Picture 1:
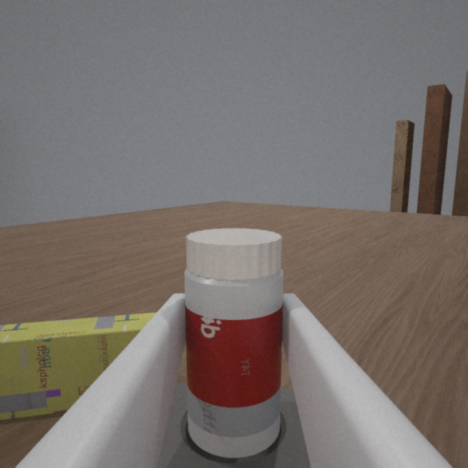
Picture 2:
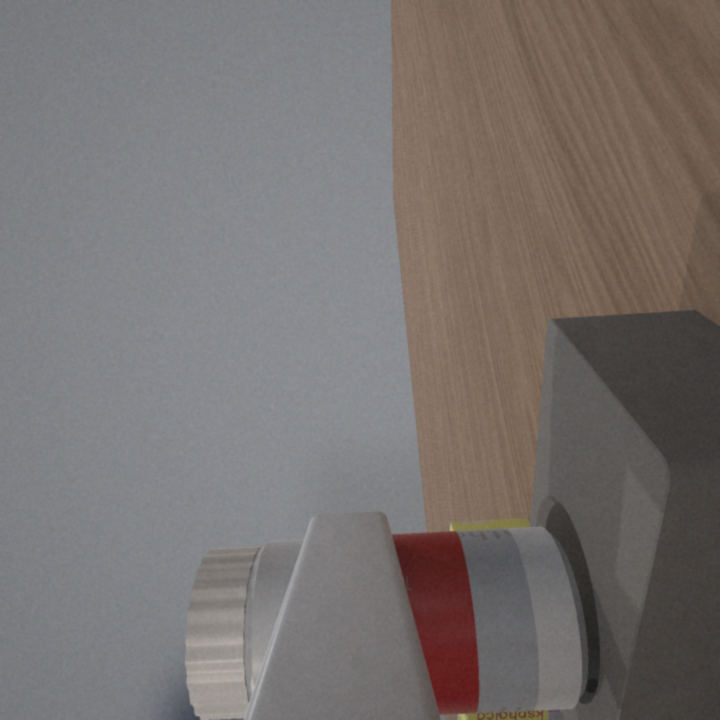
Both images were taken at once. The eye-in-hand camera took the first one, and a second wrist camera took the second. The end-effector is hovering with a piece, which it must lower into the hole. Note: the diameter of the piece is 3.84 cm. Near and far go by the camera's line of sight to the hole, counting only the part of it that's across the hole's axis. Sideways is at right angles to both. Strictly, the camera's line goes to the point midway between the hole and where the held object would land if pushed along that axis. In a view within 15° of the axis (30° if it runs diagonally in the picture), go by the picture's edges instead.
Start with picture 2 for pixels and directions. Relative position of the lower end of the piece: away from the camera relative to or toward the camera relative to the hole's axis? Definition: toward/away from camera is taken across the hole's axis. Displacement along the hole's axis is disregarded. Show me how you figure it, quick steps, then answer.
Picture 2: leading end at (560, 611), hole at (562, 593)
Picture 1: leading end at (233, 427), hole at (233, 422)
Let g be the gap along the axis, d the offset away from picture 2's camera, and s the offset downward in picture 2
s ≈ 4.0 mm
In picture 2 it looks 1.1 mm out along the axis: 0.96 g + 0.27 d = 1.1
In picture 1 it looks 0.3 mm across the axis (right is positive): -0.71 d - 0.71 s = 0.3
Solving: g = 2.4 mm, d = -4.4 mm
So: Toward
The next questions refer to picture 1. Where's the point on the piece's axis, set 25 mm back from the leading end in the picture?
(233, 372)
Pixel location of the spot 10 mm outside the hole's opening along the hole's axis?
(233, 401)
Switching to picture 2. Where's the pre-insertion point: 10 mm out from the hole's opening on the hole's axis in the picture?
(520, 595)
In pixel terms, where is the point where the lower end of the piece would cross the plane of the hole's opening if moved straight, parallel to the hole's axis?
(570, 611)
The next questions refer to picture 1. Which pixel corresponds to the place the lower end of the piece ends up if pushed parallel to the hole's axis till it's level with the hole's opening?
(233, 432)
